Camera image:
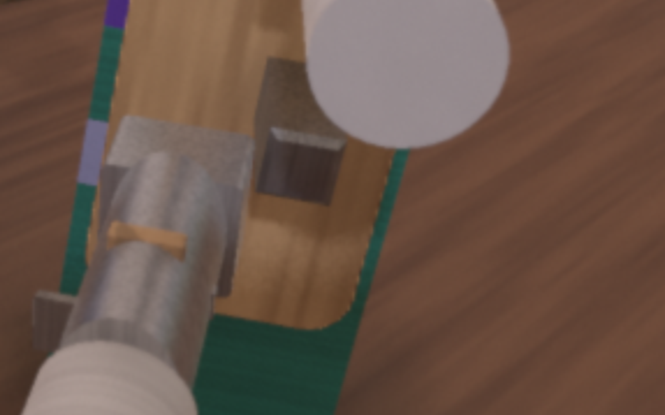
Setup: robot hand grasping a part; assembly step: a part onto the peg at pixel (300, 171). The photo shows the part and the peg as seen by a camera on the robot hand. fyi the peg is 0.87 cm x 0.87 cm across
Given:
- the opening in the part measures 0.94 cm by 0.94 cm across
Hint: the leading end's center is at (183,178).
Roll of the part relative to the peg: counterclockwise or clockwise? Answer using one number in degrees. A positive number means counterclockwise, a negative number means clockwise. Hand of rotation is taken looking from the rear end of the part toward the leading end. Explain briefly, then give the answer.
Across its leading end, its midline runs from (118,167) to (249,190)
Matched to the peg, that would run from (118,162) to (248,195)
So it's rolled about 5° counterclockwise
=> 5

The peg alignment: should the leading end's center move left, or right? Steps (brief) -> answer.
Leading end at (183,178), peg at (300,171)
Gap along the axis ≈ 1.6 mm
Pushed straight on, it lands at (183,171)
Its miss has a component of 117.2 px left
Scale that way ≈ 8.86 px/mm
Offset = 117.2 / 8.86 = 13.2 mm
=> Right

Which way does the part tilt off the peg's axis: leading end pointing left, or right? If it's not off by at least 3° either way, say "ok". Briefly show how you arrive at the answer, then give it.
Leading end at (183,178)
30 mm back along its center line: (128,360)
If it were straight, that would be at (169,344)
The difference has a component of 42.0 px left
At about 10.67 px/mm, that's 42.0 / 10.67 = 3.9 mm
Its rear end leans asin(3.9 / 30) = 7° that way, so its leading end points right
=> Right

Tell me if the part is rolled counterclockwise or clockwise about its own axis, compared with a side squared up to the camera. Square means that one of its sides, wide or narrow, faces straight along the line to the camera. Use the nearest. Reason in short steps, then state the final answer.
Across its leading end, its midline runs from (118,167) to (249,190)
Square to the camera, that would run from (119,159) to (247,198)
So it's rolled about 9° counterclockwise
=> Counterclockwise

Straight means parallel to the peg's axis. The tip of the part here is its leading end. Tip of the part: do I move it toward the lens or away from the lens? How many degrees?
Away from the lens, 4°

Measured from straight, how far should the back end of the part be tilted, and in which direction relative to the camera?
4°, toward the camera
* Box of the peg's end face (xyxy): [264, 139, 338, 202]
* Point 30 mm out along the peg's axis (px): (313,335)
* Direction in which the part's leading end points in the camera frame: [0.24, -0.47, 0.85]
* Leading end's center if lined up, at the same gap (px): (301,178)
